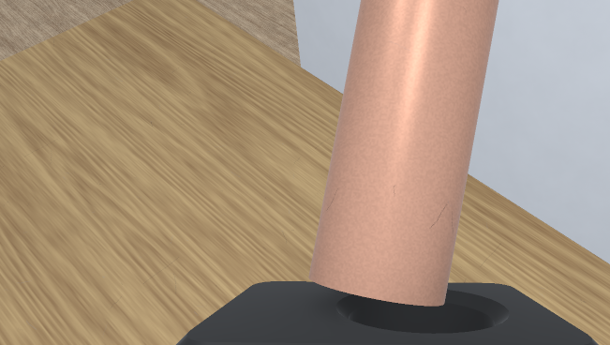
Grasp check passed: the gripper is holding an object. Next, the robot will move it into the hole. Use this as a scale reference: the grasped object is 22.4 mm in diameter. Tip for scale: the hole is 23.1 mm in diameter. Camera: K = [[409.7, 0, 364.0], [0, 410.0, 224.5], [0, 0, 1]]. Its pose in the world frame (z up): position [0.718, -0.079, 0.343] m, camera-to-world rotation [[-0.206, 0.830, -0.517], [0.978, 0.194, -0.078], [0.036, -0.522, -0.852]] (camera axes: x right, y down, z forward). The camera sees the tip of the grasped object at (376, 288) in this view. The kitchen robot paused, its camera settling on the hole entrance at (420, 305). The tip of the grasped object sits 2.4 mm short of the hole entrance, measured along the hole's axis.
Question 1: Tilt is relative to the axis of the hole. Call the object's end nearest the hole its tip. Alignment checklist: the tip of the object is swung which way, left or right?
left
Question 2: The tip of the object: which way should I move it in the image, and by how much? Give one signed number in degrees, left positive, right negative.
-10°
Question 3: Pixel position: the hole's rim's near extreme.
(424, 328)
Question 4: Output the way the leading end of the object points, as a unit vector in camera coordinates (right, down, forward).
[-0.18, 0.98, -0.02]
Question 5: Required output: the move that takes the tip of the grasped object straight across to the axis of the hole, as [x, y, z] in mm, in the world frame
[-0.6, 7.1, 1.4]
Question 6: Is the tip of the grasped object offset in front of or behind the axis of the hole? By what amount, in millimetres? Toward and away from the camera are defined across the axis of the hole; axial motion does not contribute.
behind, 1 mm
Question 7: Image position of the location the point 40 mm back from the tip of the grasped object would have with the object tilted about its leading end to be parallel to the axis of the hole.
(377, 38)
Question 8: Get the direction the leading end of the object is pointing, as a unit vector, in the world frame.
[0.87, 0.01, -0.50]
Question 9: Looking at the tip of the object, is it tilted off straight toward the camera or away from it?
Toward
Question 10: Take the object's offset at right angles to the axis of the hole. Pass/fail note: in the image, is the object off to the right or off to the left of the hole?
Off to the left
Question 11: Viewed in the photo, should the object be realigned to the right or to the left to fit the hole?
Right
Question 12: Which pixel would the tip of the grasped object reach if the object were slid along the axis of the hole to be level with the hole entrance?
(376, 303)
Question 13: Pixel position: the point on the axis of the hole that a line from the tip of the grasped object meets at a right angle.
(420, 291)
